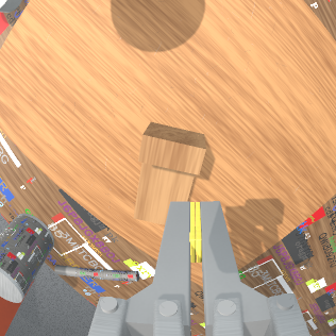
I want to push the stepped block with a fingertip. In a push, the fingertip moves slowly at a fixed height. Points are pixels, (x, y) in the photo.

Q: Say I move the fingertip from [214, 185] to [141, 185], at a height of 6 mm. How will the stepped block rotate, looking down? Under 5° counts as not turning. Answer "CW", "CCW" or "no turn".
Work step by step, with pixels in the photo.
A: In the photo, it goes mostly left.
The center of mass is at [168, 168]. Projected to the push's height, it's at [169, 164].
The push's line passes below the center of mass.
Pushing left, below the center of mass, turns it clockwise.
Answer: CW
